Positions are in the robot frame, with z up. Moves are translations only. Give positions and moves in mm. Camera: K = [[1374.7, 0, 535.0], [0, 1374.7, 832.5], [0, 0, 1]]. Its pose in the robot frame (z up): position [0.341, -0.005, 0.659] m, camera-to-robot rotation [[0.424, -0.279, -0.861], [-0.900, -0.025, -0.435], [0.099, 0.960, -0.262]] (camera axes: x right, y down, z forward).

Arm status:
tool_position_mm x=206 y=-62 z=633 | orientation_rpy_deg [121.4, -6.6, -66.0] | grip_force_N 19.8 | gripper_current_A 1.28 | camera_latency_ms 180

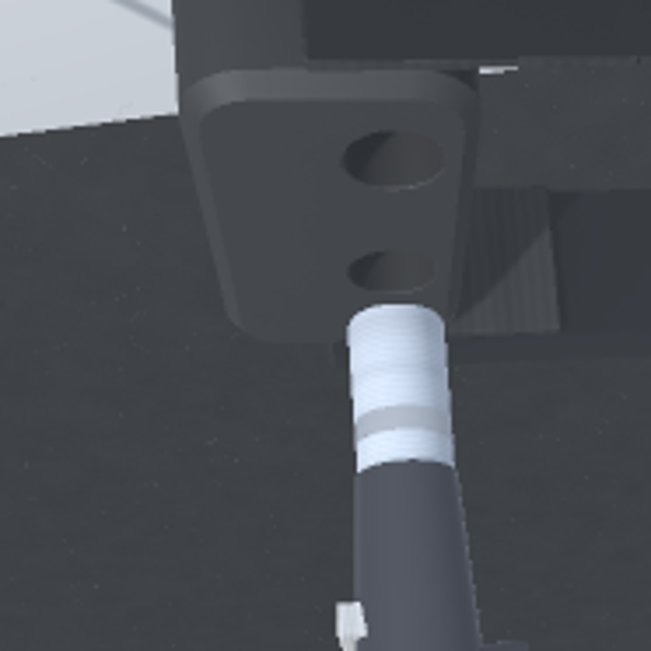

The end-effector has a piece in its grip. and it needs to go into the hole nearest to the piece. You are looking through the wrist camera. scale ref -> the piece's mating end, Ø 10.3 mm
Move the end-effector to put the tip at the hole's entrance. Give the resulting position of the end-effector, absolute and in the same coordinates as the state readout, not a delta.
x=205 y=-64 z=610
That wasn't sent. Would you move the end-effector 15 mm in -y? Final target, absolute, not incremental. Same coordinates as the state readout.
x=206 y=-77 z=633
